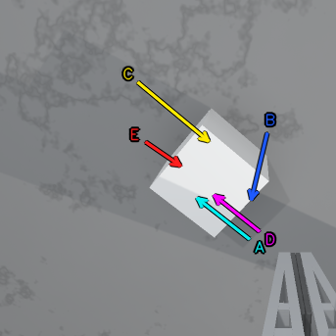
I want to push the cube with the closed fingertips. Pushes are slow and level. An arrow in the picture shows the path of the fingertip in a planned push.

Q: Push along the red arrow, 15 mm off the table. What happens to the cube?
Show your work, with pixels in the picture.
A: The push goes from [146, 142] to [179, 165].
In the picture, it goes mostly right.
The center of mass is at [212, 170]. Projected to the push's height, it's at [214, 164].
The push's line passes below the center of mass.
Pushing right, below the center of mass, turns it counterclockwise.
Answer: It slides, and turns counterclockwise by about 15° (seen from above).
